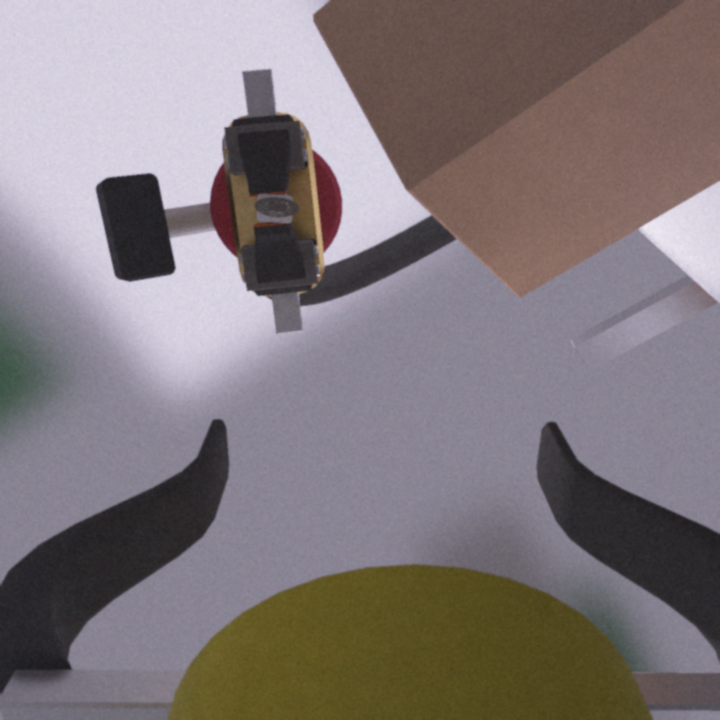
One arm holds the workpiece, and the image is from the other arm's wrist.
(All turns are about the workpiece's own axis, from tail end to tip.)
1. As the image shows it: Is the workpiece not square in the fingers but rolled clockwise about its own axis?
yes
